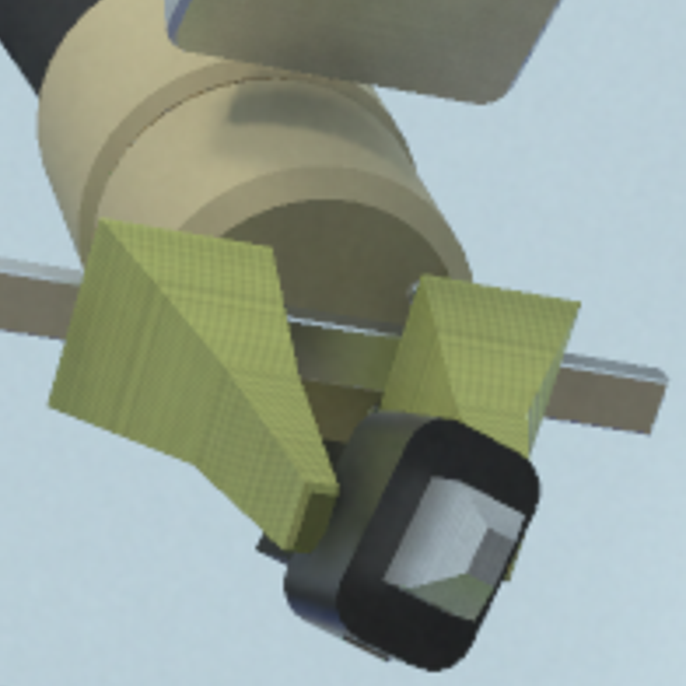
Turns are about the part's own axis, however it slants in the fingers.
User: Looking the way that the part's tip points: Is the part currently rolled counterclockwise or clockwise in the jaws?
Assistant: Counterclockwise
